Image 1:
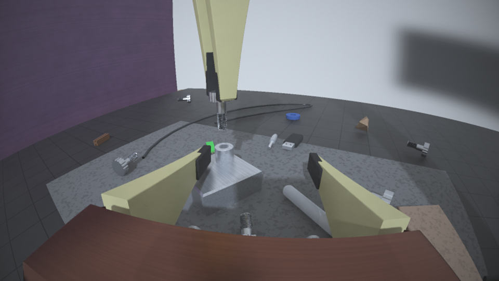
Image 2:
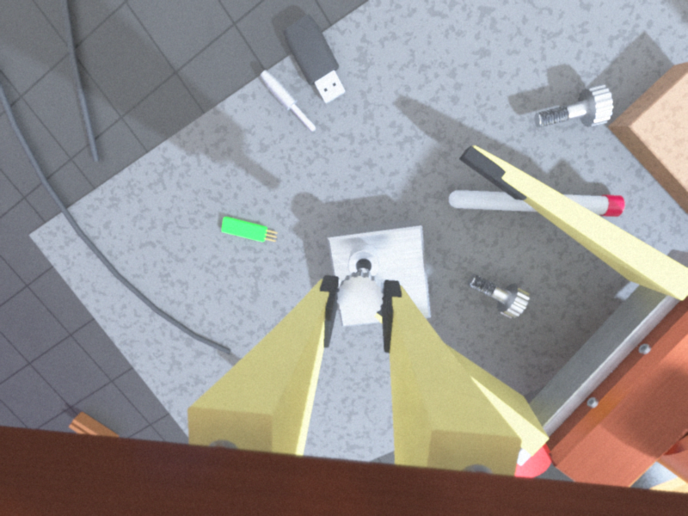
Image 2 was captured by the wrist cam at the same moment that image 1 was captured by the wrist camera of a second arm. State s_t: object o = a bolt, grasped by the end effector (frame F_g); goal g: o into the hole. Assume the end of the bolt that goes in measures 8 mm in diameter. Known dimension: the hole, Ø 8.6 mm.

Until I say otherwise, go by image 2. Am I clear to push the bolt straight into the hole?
Yes. It's lined up and straight, so push it straight in.
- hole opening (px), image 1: (223, 146)
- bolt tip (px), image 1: (222, 129)
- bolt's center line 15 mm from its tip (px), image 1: (221, 111)
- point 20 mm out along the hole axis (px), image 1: (222, 124)
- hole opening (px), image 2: (363, 266)
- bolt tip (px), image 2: (363, 275)
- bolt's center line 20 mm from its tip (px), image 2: (361, 289)
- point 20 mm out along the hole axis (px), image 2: (362, 278)
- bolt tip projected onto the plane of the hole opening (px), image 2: (363, 266)
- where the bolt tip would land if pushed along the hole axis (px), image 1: (223, 146)
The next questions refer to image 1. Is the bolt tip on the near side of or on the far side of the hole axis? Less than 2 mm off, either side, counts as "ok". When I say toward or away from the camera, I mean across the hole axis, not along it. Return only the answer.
ok
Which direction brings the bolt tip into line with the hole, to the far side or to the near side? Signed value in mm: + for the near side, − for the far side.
0.0
